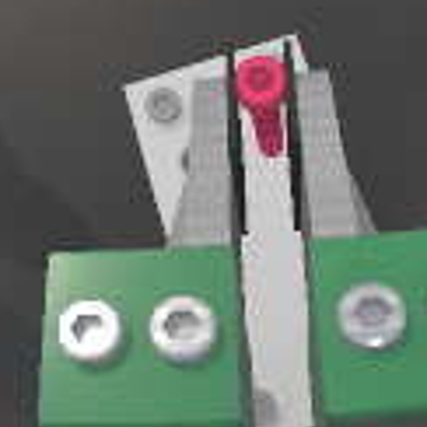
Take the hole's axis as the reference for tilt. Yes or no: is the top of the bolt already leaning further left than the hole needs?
yes

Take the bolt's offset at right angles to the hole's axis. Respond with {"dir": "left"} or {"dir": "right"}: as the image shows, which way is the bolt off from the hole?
{"dir": "right"}

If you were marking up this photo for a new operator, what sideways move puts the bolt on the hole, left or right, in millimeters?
Left, 12.0 mm
